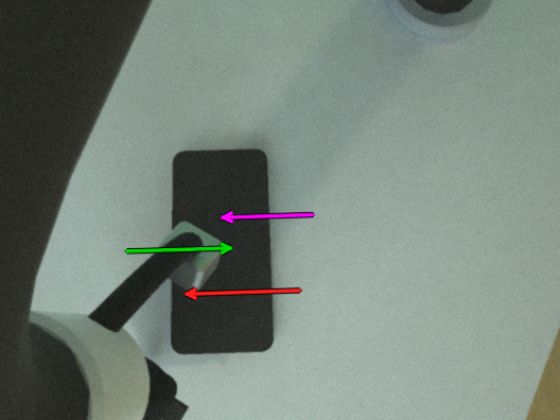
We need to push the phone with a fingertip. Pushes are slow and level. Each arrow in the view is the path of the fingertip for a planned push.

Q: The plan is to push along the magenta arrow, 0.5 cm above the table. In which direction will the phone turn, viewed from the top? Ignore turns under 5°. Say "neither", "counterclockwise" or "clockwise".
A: counterclockwise

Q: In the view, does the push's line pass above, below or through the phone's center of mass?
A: Above it

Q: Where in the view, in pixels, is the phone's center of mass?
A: (221, 247)
